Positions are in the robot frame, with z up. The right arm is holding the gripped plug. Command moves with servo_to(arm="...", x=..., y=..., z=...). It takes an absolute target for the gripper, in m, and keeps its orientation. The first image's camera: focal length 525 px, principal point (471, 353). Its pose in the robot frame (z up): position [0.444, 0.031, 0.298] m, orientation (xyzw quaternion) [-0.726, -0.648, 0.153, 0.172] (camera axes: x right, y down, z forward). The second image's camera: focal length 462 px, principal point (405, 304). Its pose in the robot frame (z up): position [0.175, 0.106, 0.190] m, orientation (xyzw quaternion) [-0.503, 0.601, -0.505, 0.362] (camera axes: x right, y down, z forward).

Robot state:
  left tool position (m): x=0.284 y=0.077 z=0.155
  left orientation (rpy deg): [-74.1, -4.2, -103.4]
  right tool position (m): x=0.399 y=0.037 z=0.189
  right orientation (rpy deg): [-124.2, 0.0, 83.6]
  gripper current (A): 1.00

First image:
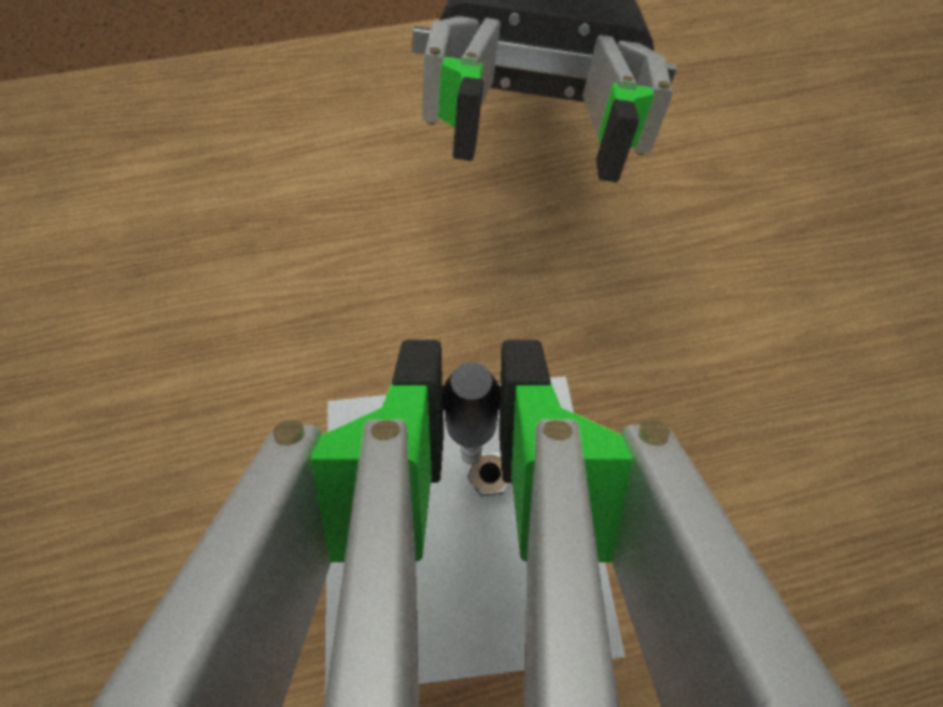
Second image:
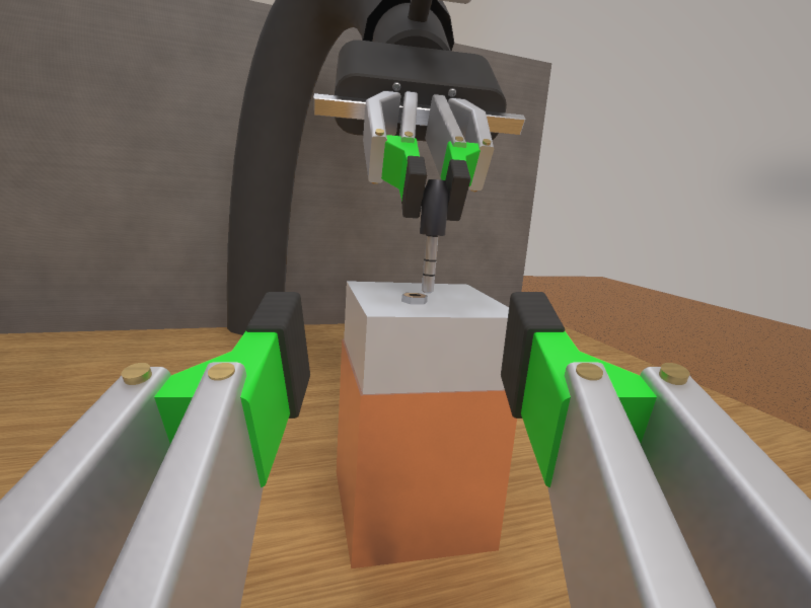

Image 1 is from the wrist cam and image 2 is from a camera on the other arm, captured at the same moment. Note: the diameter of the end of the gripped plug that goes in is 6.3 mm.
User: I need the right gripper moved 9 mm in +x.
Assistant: servo_to(arm="right", x=0.408, y=0.037, z=0.189)
